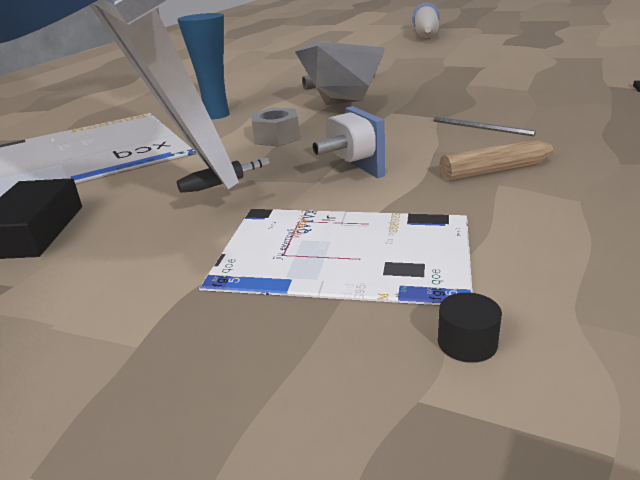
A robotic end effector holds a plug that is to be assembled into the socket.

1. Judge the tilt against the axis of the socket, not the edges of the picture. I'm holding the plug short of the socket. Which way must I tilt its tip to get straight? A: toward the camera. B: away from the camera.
A
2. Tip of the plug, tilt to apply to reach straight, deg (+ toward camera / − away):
3°
